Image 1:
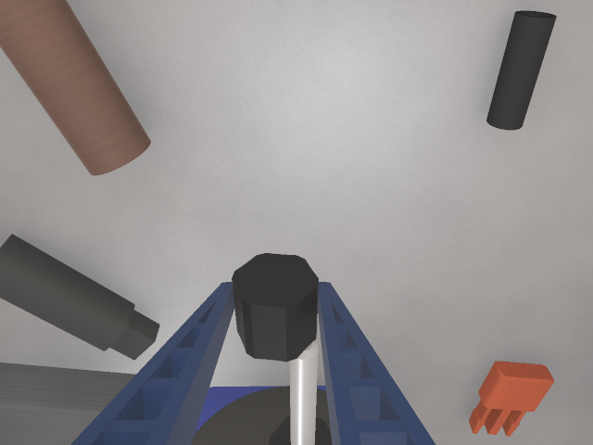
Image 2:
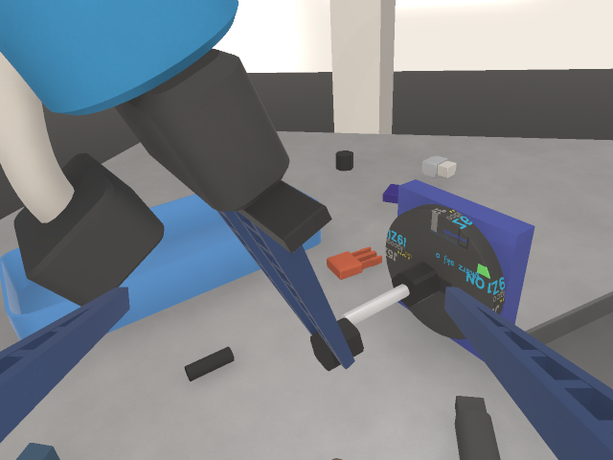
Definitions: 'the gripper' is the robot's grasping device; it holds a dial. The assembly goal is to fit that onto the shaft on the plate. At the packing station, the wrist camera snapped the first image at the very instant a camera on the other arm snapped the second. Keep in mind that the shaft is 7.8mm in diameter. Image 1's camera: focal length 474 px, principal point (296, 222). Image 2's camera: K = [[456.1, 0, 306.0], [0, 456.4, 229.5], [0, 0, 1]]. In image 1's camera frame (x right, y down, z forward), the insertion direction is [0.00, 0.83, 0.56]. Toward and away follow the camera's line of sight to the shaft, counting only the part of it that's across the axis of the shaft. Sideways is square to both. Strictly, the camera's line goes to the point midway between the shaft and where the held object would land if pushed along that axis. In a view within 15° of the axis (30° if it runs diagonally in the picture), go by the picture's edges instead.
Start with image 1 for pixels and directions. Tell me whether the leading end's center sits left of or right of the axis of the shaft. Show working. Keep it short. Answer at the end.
Leading end at (277, 331), shaft at (303, 344)
Gap along the axis ≈ 0.2 mm
Pushed straight on, it lands at (277, 332)
Its miss has a component of 26.6 px left
Scale that way ≈ 3.68 px/mm
Offset = 26.6 / 3.68 = 7.2 mm
Answer: Left
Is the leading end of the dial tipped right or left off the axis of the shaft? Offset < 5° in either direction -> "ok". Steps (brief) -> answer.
Leading end at (277, 331)
10 mm back along its center line: (276, 305)
If it were straight, that would be at (276, 305)
The difference has a component of 0.1 px left
At about 3.8 px/mm, that's 0.1 / 3.8 = 0.0 mm
Its rear end leans asin(0.0 / 10) = 0° that way
Answer: ok
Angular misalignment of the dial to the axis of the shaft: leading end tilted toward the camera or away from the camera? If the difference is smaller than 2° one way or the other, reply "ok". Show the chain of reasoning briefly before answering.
Leading end at (277, 331)
10 mm back along its center line: (276, 305)
If it were straight, that would be at (276, 305)
The difference has a component of 0.0 px away from the camera
At about 2.66 px/mm, that's 0.0 / 2.66 = 0.0 mm
Its rear end leans asin(0.0 / 10) = 0° that way
Answer: ok
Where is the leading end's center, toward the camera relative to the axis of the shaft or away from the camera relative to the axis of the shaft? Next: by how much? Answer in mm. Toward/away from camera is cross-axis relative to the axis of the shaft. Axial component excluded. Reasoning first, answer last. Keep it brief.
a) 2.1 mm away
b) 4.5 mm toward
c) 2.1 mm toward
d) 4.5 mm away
Image 1: leading end at (277, 331), shaft at (303, 344)
Image 2: leading end at (350, 336), shaft at (342, 322)
Let g be the gap along the axis, d the offset away from image 1's camera, and s the offset to the right in image 1
s ≈ -7.2 mm
In image 1 it looks 3.1 mm out along the axis: 0.67 g + 0.74 d + 0.03 s = 3.1
In image 2 it looks 8.3 mm across the axis (down is positive): 0.68 d - 0.73 s = 8.3
Solving: g = 0.0 mm, d = 4.5 mm
Answer: d
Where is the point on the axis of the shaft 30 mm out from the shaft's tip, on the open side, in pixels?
(304, 255)
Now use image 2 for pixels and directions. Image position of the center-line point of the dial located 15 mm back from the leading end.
(328, 348)
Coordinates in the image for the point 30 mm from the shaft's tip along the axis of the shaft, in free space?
(296, 346)
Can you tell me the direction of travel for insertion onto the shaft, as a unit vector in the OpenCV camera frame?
[0.83, -0.32, 0.47]
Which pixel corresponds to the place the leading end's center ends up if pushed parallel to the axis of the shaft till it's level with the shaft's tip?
(351, 335)
